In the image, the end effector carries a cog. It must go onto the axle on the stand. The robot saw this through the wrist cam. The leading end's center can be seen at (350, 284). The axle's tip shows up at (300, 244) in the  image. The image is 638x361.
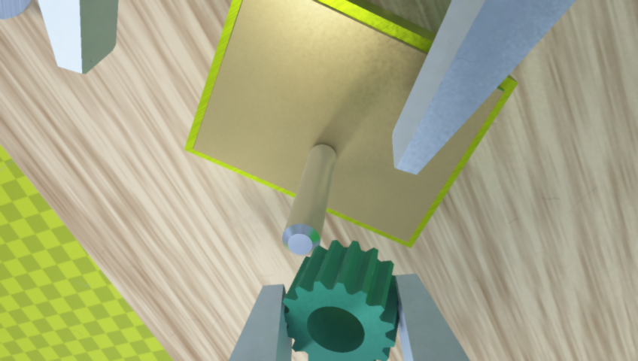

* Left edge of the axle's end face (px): (287, 242)
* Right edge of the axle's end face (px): (312, 246)
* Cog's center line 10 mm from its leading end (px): (341, 312)
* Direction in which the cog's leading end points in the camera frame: [0.26, -0.43, 0.86]
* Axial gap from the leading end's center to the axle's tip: 16.3 mm
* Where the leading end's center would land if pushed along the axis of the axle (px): (353, 246)

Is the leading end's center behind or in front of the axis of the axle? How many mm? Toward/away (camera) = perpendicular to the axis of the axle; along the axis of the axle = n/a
2.2 mm in front

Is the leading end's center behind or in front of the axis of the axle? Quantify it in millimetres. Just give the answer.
2.2 mm in front

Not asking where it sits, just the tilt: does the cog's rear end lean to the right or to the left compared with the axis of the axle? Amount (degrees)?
9° left

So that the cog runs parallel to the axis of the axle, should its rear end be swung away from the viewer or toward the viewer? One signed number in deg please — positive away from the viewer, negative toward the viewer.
-2

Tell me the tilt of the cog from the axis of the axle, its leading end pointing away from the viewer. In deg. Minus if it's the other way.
-2
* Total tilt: 9°
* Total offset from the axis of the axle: 14.7 mm
